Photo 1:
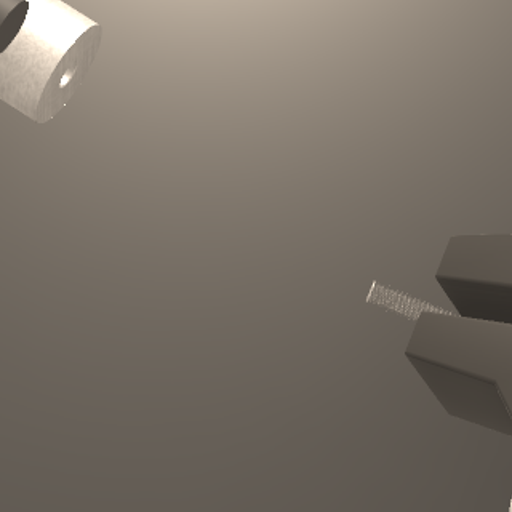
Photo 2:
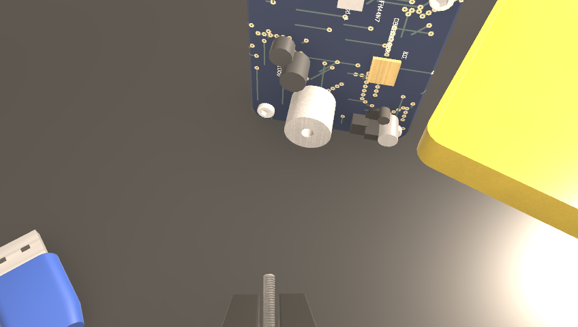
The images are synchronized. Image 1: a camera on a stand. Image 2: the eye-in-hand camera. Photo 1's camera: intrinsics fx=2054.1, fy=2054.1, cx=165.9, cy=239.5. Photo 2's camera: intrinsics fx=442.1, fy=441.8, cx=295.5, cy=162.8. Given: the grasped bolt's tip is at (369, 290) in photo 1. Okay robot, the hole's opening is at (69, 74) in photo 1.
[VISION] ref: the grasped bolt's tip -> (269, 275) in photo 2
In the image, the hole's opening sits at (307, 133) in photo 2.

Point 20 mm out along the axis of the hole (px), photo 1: (199, 157)
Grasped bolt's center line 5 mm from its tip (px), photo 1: (407, 306)
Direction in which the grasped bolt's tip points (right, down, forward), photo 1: [-0.92, -0.38, 0.10]
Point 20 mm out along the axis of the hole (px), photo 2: (296, 187)
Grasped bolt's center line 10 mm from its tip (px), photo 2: (269, 316)
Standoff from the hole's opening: 0.0469 m
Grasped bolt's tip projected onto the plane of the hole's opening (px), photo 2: (299, 132)
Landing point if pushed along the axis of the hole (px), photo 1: (57, 90)

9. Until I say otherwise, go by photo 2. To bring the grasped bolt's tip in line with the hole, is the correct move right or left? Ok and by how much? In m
Right, 0.0025 m

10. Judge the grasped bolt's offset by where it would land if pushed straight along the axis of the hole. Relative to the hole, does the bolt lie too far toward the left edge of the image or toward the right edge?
It lies too far toward the left edge.

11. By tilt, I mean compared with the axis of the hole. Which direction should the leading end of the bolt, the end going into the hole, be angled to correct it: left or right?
right

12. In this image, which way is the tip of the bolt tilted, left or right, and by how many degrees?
Left, 11 degrees

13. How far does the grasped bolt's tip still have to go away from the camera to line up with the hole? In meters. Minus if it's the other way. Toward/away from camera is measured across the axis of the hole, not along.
-0.0007

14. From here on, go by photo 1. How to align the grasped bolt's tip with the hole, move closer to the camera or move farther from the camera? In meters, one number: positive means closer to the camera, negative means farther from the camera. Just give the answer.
-0.0006
